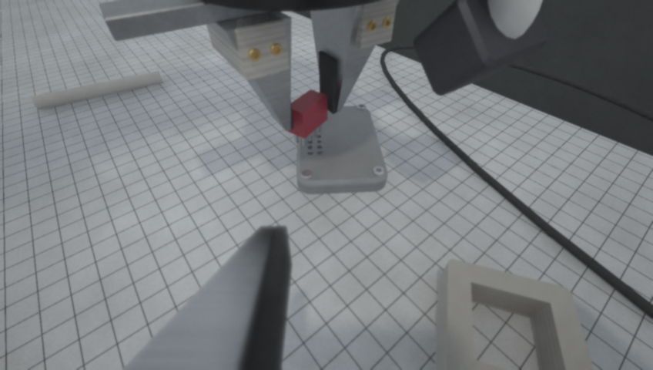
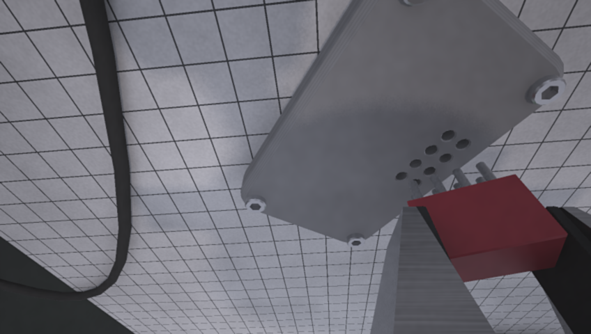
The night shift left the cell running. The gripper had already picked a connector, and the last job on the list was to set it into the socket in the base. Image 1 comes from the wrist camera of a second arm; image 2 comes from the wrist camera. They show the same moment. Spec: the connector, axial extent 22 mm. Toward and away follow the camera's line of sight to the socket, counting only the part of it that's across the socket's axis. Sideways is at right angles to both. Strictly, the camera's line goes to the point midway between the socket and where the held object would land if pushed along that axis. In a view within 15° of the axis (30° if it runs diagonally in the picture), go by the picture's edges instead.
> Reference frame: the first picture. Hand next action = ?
Twist the connector 37° counterclockwise, as seen from its back end. Shift the connector 3 mm right. Then guide it straight in.
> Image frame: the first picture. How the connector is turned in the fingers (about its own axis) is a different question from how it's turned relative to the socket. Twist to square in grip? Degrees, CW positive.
+23°
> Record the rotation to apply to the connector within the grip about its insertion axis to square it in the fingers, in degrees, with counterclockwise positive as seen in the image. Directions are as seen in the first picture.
-23°
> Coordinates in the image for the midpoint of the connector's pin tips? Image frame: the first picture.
[308, 136]
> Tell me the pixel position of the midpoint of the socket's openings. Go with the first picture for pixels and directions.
[314, 144]
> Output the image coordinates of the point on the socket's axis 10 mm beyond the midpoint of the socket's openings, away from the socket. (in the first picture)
[314, 129]
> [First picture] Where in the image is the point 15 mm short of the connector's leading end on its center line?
[307, 112]
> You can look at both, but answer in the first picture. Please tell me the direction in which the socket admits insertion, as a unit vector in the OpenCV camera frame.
[0.01, 0.70, 0.72]
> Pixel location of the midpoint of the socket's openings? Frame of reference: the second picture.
[430, 161]
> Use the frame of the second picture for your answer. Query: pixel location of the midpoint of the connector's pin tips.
[445, 181]
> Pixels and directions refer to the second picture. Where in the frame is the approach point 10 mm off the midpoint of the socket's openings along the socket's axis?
[447, 190]
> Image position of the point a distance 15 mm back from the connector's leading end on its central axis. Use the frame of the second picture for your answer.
[476, 233]
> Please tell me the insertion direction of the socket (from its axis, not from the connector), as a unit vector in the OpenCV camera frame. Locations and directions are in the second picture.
[0.00, -0.66, 0.75]
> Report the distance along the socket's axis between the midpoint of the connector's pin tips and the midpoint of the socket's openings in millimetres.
5 mm
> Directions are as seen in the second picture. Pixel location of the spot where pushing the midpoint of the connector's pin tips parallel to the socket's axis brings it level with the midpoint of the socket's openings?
[437, 167]
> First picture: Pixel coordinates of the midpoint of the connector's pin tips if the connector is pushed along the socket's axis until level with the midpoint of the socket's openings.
[309, 143]
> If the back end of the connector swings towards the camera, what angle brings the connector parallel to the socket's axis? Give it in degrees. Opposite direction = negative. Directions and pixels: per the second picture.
0
